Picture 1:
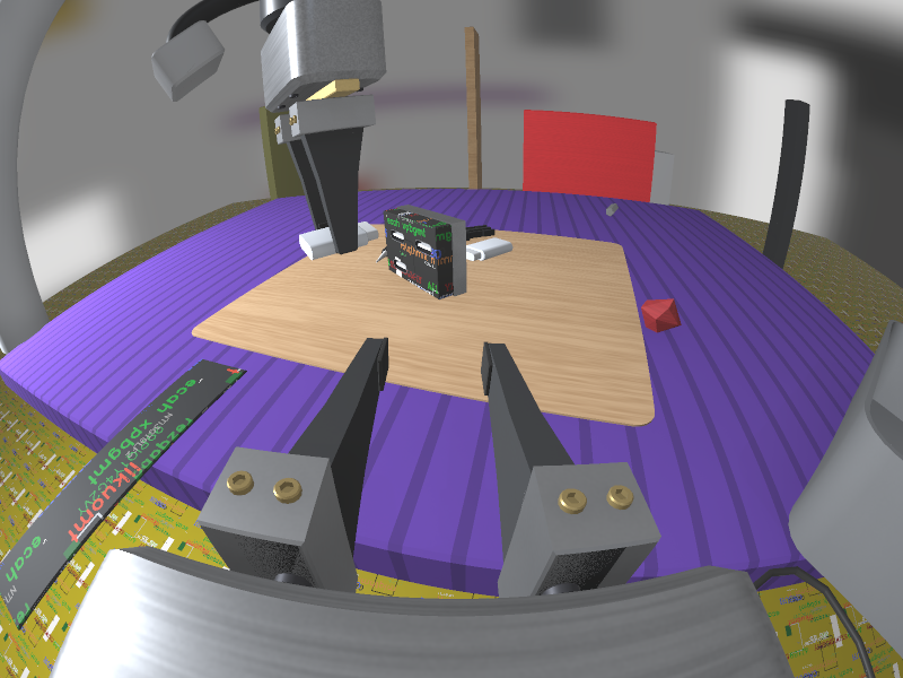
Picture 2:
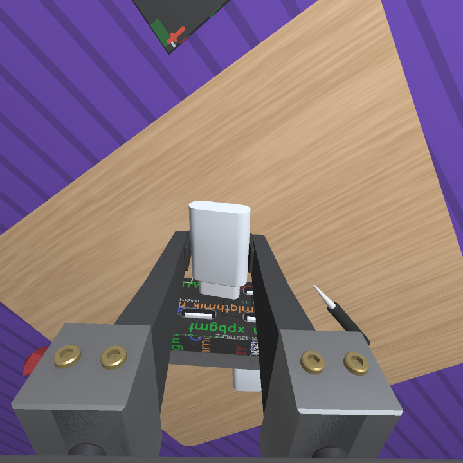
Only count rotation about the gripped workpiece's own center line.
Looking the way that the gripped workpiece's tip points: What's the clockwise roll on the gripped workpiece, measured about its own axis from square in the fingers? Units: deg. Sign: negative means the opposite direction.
14
